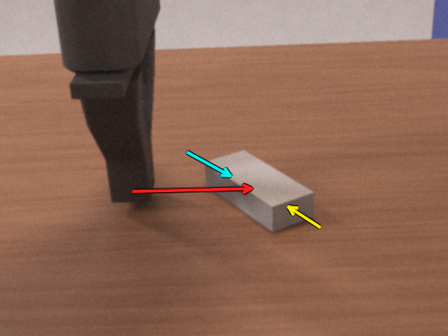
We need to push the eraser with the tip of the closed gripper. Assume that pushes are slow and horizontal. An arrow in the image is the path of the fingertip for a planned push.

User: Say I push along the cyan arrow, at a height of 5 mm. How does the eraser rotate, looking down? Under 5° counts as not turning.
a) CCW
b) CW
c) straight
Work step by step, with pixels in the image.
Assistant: The push goes from (187, 152) to (230, 175).
In the image, it goes mostly right.
The center of mass is at (257, 188).
The push's line passes through the center of mass.
Pushing right, through the center of mass, slides it with almost no turn.
Answer: c
